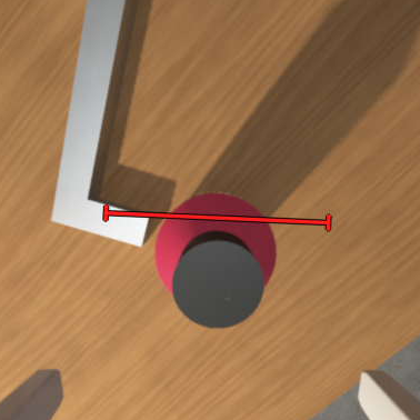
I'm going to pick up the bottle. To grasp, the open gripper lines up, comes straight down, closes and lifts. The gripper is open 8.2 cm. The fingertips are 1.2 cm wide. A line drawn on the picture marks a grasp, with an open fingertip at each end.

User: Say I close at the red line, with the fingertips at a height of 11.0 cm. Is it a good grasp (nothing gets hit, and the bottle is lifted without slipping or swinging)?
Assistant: No.
